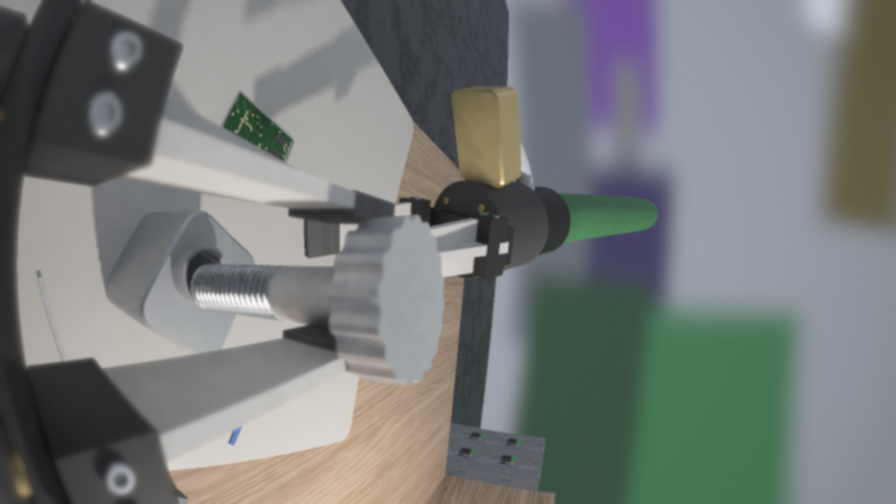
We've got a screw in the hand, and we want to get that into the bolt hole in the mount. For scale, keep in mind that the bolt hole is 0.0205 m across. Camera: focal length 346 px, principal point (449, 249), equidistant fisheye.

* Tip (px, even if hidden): (207, 286)
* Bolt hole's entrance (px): (206, 275)
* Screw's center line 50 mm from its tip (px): (284, 293)
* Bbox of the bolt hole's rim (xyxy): [188, 252, 224, 298]
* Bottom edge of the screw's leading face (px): (205, 306)
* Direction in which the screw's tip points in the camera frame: [-0.96, 0.02, 0.29]
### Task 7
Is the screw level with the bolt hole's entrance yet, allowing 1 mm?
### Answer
Yes
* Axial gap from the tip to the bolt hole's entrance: 0.9 mm
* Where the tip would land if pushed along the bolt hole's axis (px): (206, 286)
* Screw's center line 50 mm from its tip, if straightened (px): (282, 305)
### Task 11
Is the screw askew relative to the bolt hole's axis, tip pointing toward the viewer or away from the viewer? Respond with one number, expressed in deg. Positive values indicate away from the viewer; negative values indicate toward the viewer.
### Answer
-1
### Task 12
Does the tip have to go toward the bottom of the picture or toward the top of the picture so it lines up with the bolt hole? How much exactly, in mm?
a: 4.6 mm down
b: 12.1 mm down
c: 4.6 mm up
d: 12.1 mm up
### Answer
c
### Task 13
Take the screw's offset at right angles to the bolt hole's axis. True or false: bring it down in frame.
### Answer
False
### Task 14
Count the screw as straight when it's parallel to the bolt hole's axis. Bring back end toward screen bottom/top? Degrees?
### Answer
Toward screen bottom, 5°
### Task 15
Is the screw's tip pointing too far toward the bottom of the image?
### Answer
Yes
